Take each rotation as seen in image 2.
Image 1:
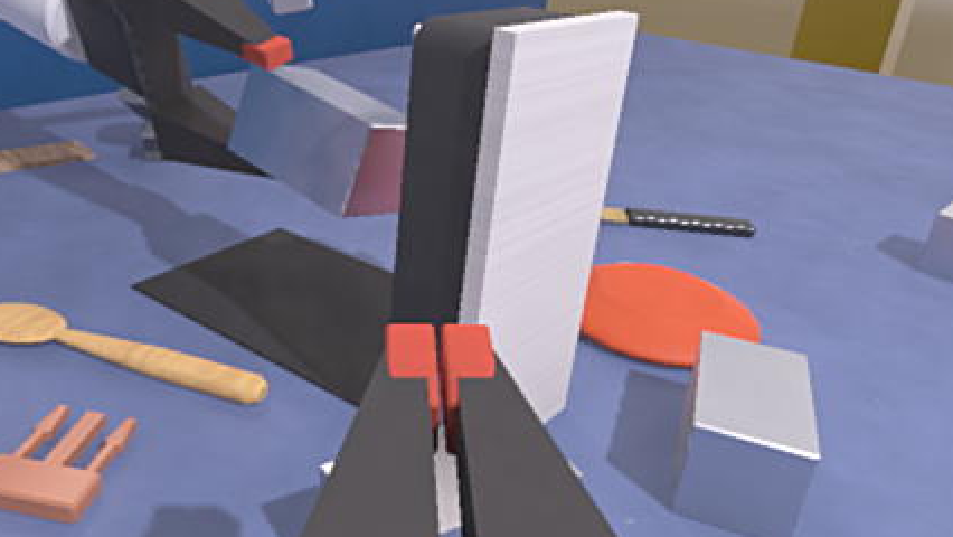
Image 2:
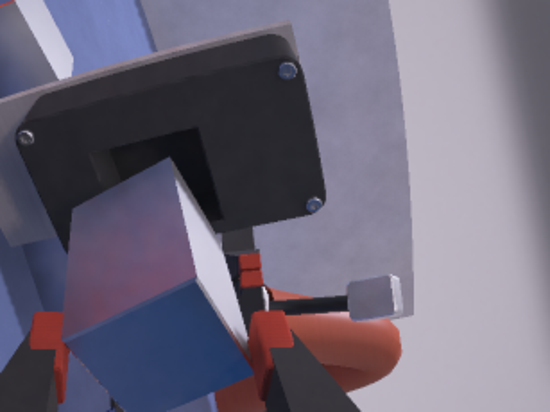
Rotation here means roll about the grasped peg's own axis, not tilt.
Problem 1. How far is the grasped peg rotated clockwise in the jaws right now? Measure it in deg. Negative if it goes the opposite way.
-30
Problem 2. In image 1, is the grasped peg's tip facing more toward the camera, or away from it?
toward
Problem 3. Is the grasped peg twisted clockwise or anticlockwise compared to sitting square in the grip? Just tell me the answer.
anticlockwise
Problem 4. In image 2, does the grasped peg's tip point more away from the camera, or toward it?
away
